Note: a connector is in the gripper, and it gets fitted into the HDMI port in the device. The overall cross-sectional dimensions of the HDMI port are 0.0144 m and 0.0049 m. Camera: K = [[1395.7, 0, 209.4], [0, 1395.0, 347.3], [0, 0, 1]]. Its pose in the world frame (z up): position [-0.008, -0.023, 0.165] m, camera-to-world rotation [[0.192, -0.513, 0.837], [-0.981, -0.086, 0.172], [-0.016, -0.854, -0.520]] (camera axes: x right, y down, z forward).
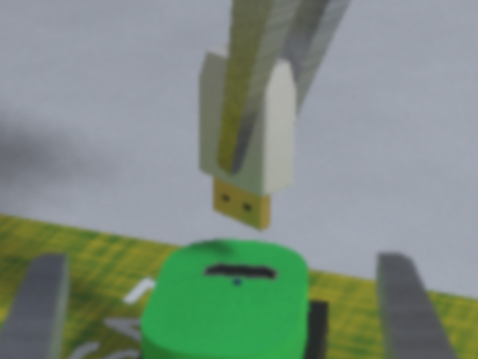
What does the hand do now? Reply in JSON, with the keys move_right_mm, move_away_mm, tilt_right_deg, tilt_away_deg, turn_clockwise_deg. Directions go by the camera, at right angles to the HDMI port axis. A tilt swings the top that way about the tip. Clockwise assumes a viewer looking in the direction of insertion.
{"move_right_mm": -0.6, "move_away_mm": -6.9, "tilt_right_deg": -1, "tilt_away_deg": 0, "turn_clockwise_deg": -36}
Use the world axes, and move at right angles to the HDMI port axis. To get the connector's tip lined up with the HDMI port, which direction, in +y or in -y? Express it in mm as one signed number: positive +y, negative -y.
-1
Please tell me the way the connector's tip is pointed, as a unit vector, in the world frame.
[-0.01, 0.02, -1.00]
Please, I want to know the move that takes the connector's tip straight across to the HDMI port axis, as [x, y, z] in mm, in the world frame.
[-6.9, -0.6, 0.0]
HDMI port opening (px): (241,271)
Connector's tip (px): (243,218)
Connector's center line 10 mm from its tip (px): (244,173)
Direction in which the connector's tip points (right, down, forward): [-0.01, 0.86, 0.51]
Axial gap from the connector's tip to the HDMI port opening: 9 mm
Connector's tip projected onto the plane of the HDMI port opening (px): (243,255)
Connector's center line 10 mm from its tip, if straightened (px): (243,173)
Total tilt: 1°
